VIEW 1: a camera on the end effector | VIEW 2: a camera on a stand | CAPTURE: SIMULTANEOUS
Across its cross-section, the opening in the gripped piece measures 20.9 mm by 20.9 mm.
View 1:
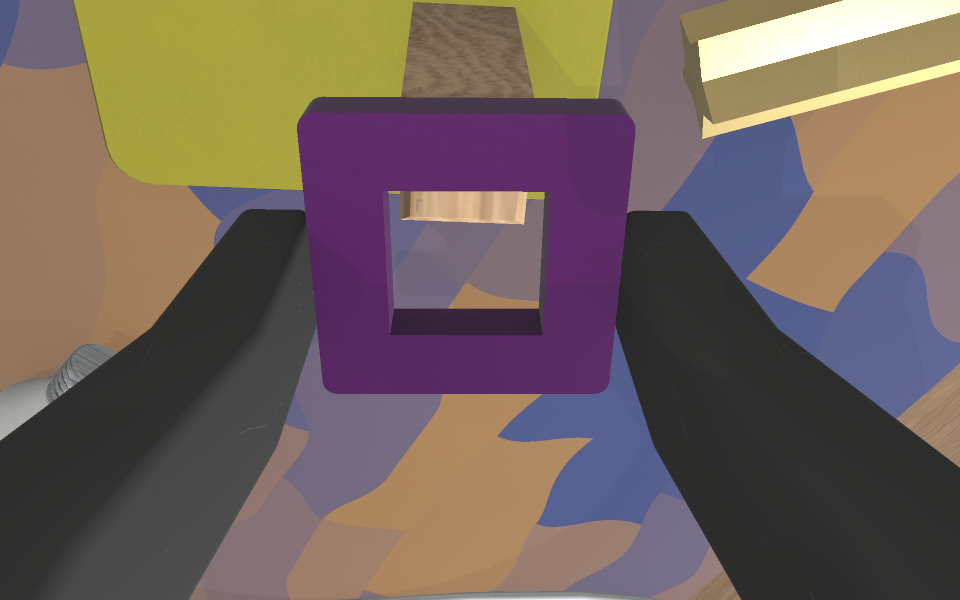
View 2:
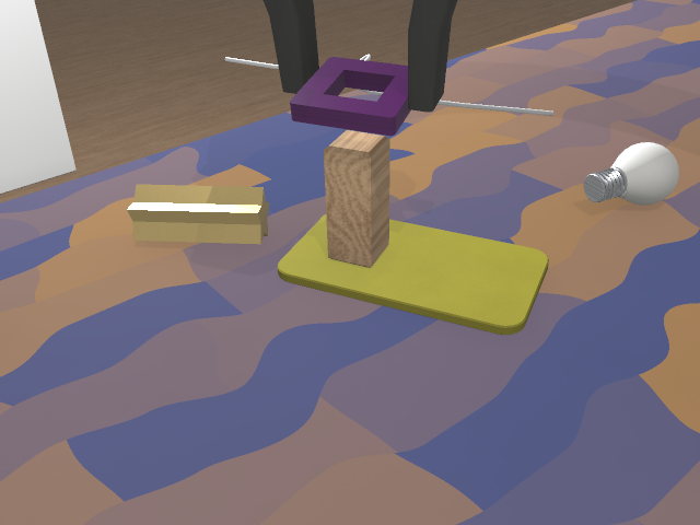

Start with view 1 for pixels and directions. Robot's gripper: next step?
Swing the gripped piece's tail end 7 degrees away from the camera, pivoting on its leading end. Twist it 3 degrees clockwise, as seen from its tail end. Move the gripped piece 4.0 mm towards the camera. Then slide it straight on.
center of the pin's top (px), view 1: [465, 170]
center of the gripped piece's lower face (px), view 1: [466, 242]
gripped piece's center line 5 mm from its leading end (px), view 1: [466, 258]
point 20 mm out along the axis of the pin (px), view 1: [467, 242]
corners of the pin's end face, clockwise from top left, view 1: [411, 117], [525, 122], [515, 220], [410, 216]
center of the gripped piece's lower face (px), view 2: [360, 103]
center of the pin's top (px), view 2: [357, 140]
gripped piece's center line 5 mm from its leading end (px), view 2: [360, 91]
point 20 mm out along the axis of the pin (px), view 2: [356, 90]
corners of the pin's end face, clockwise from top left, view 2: [328, 145], [346, 129], [384, 135], [368, 152]
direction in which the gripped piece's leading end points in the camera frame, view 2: [0.05, 0.76, 0.64]
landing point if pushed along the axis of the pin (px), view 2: [361, 136]
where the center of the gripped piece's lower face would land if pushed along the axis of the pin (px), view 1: [465, 194]
